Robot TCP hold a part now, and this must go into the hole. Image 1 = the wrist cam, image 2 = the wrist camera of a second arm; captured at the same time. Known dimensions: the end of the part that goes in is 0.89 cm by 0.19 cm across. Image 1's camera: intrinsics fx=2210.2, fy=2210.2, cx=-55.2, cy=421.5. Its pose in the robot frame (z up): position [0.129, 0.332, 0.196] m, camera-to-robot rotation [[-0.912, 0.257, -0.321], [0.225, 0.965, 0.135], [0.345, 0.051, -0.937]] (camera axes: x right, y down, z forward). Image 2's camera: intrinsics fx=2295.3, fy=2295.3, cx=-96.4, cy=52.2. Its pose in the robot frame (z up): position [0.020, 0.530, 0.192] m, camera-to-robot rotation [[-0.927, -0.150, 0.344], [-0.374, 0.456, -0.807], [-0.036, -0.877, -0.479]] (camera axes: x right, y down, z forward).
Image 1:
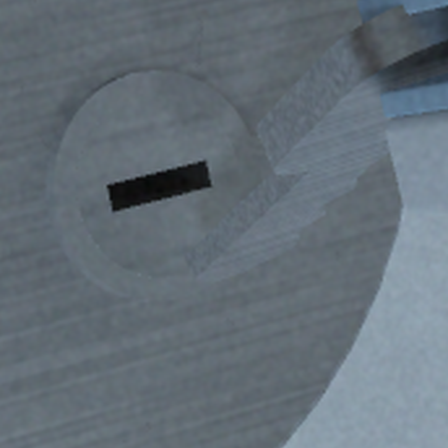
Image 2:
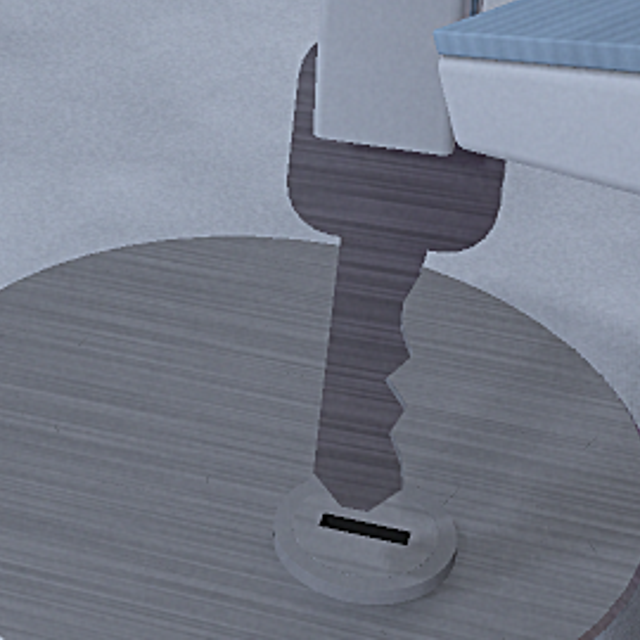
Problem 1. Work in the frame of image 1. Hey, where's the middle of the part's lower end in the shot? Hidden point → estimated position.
(225,265)

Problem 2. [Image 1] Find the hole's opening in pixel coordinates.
(159,185)

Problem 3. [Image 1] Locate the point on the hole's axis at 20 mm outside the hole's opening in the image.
(278,172)

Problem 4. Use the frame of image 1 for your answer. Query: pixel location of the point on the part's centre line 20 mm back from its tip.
(327,170)

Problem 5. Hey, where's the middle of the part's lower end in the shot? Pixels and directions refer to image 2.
(355,506)

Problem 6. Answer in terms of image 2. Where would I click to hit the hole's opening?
(364,529)

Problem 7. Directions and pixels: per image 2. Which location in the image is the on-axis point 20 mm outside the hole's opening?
(376,373)

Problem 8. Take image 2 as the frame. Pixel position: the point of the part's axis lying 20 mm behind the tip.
(378,314)

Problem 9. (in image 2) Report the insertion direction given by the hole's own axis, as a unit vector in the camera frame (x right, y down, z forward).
[0.04, 0.88, 0.48]

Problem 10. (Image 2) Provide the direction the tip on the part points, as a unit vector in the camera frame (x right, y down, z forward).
[-0.08, 0.98, 0.18]

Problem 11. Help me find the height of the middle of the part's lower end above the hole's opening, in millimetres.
8.5

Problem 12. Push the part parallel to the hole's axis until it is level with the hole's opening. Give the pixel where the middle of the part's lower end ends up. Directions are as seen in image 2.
(350,571)

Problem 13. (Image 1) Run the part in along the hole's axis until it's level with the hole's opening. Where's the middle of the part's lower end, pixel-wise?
(177,267)

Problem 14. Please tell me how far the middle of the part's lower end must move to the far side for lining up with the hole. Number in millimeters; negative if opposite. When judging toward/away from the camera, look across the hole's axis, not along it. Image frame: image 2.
6.7

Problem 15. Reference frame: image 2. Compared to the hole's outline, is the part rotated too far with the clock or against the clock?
against

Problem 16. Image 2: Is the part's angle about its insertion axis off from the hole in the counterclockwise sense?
Yes.

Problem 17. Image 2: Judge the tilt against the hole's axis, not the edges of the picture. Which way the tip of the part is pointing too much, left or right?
It points too much to the left.

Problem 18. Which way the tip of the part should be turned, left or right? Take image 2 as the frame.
It should be turned to the right.

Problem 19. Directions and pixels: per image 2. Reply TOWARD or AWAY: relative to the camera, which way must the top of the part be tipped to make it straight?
TOWARD

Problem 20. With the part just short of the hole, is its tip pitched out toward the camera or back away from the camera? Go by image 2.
Out toward the camera
